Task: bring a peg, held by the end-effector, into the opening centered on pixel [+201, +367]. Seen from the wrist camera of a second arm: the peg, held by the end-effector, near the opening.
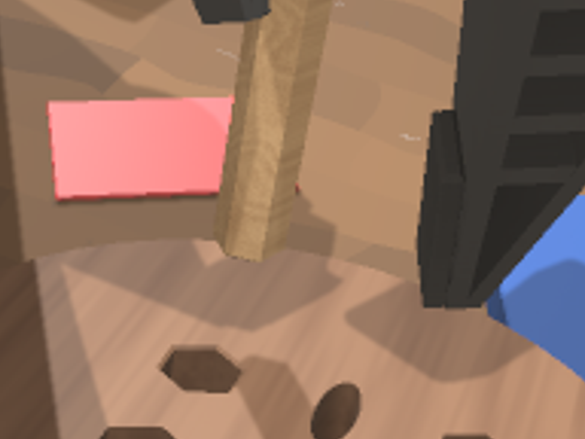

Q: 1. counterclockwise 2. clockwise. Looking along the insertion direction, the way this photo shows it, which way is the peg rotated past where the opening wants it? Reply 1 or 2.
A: 2
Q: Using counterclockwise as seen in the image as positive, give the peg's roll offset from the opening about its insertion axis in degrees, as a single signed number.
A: -22
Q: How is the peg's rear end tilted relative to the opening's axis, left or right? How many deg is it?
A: 1° left
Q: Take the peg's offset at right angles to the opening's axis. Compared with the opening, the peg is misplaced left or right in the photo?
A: Right
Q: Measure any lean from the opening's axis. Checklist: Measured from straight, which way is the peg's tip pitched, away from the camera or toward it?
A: The tip is pitched 2° away from the camera.
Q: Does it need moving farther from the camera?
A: No.
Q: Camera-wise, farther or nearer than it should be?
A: Farther
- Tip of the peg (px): (247, 244)
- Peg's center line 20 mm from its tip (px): (265, 139)
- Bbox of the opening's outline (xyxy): [162, 346, 241, 390]
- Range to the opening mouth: 22.2 cm
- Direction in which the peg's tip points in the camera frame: [-0.11, 0.76, 0.64]
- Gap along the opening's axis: 16.0 mm
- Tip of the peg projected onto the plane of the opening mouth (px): (233, 322)
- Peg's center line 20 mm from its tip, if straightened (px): (267, 138)
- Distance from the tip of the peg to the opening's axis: 16.0 mm
